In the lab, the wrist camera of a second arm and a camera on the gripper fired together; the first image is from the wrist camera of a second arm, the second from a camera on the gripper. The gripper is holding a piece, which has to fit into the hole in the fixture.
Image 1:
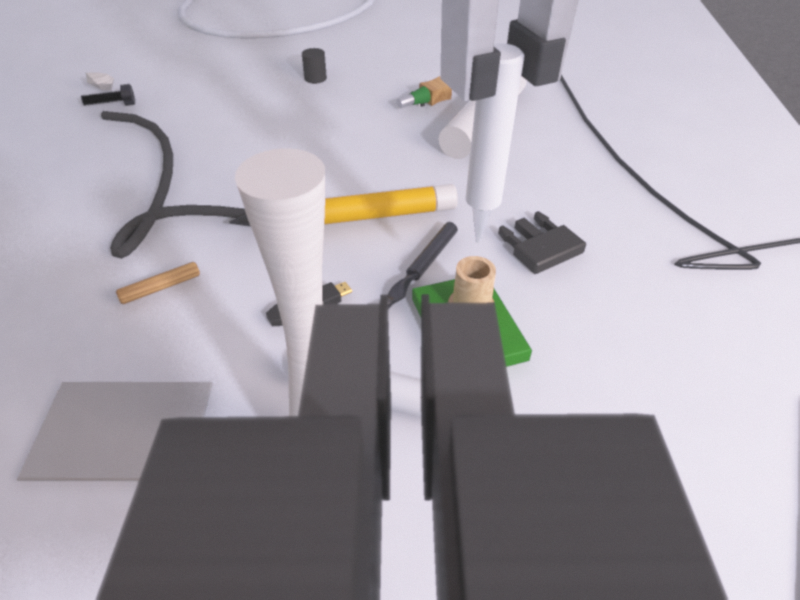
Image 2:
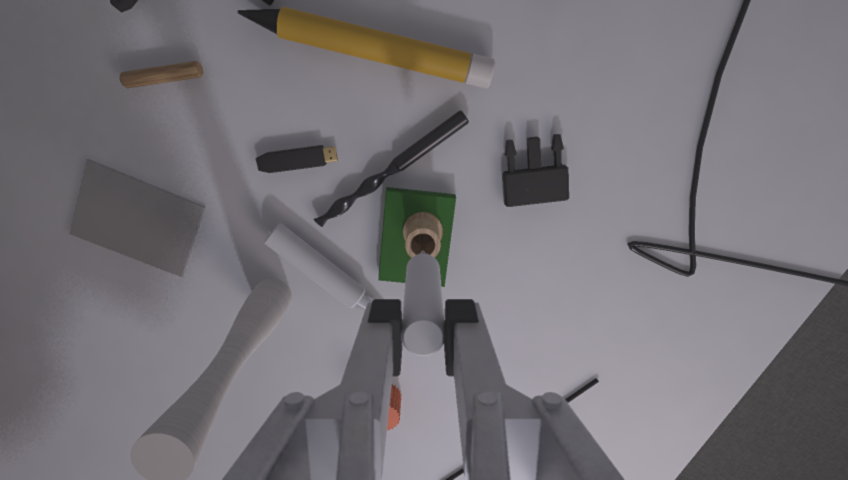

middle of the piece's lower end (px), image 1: [477, 241]
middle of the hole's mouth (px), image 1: [476, 269]
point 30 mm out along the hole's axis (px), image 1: [482, 217]
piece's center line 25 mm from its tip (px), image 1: [483, 195]
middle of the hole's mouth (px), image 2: [422, 245]
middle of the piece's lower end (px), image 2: [423, 252]
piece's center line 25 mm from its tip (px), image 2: [423, 270]
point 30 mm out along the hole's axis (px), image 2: [422, 265]
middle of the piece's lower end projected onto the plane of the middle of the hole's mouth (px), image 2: [423, 242]
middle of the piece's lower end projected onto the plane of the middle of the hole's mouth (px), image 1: [474, 266]
